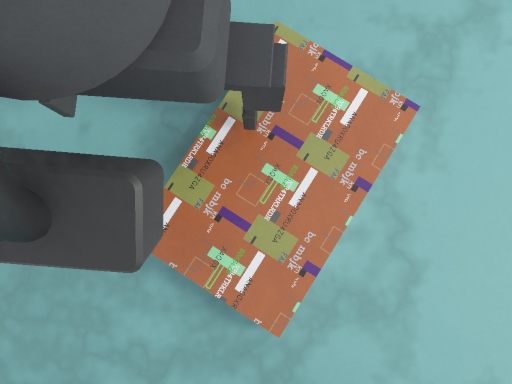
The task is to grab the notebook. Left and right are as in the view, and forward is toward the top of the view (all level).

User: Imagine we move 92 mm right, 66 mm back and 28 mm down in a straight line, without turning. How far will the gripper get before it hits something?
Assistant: About 21 mm
